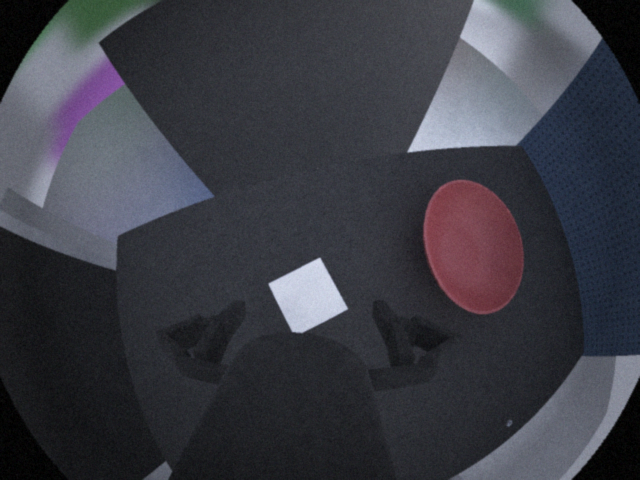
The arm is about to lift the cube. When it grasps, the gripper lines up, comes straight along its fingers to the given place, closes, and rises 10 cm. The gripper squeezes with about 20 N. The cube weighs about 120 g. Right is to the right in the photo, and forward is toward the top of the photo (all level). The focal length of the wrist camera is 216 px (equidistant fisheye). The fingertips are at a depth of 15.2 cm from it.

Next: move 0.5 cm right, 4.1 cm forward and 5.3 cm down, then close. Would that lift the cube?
Yes

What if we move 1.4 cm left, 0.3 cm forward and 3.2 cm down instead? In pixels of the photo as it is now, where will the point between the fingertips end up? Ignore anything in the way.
(294, 306)

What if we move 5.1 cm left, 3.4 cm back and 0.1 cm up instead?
(241, 350)

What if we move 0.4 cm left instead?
(302, 310)
